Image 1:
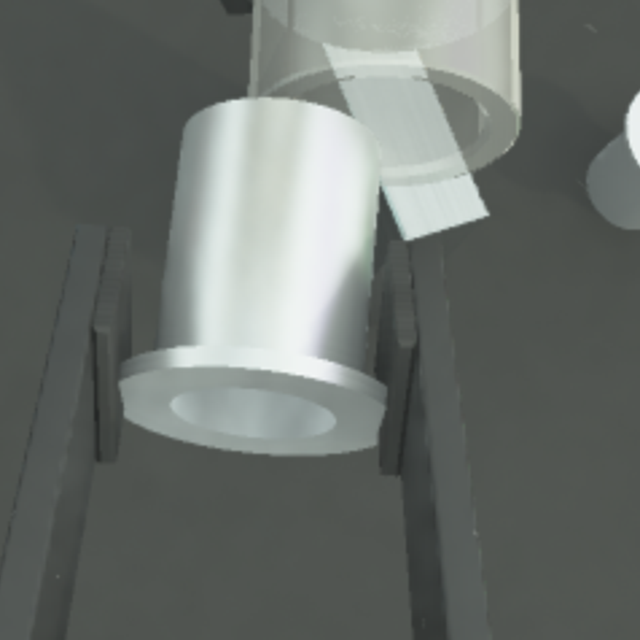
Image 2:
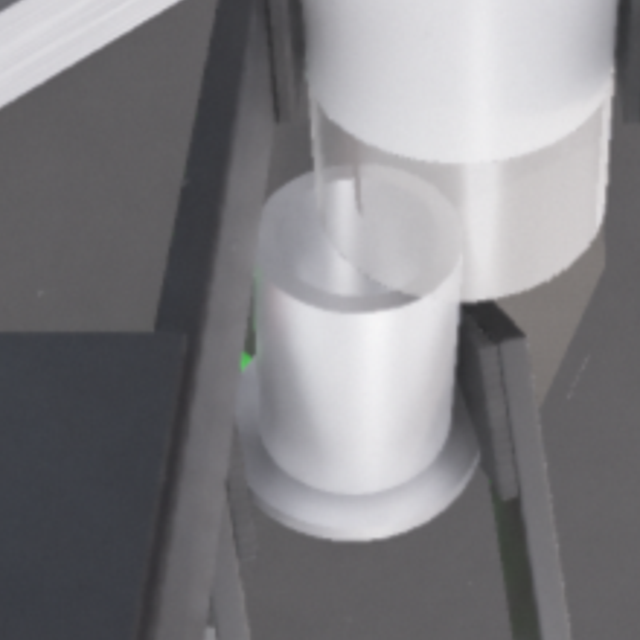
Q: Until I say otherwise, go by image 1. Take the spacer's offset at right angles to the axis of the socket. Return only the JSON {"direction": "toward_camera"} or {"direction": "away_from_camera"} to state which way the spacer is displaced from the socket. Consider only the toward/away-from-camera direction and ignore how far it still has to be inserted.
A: {"direction": "toward_camera"}

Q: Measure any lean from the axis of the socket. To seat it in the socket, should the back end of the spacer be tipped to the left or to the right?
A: right

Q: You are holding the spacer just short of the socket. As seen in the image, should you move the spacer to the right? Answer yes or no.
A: Yes
